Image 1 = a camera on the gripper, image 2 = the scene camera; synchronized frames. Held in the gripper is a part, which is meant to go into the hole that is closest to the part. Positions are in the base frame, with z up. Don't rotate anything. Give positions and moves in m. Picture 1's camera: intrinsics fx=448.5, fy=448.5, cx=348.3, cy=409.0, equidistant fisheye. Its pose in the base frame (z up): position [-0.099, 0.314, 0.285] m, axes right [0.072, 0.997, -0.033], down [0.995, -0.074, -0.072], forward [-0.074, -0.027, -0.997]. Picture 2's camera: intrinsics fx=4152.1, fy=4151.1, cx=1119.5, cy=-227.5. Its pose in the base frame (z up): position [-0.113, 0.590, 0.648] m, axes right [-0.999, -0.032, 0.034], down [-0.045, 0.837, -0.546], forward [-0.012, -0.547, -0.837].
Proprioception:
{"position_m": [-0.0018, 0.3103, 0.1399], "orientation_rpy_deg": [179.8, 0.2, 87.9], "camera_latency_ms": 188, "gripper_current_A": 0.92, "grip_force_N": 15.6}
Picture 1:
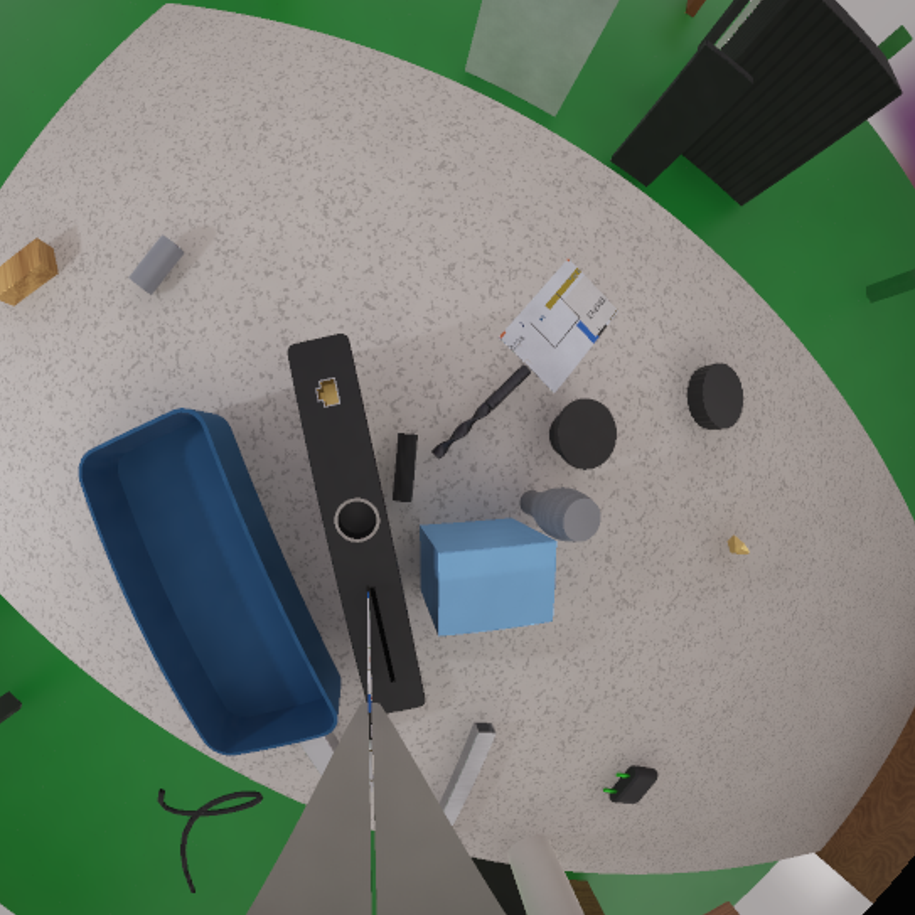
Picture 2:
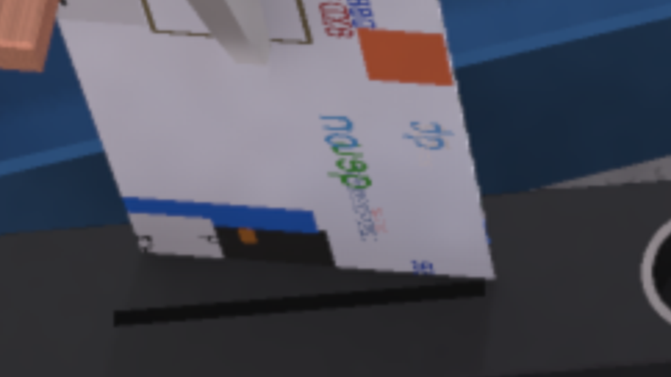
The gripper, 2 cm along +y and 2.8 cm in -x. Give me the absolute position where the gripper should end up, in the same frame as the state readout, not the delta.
[-0.0298, 0.3303, 0.1399]
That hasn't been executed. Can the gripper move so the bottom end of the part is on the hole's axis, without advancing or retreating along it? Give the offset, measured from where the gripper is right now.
[0.0019, 0.0068, 0.0000]
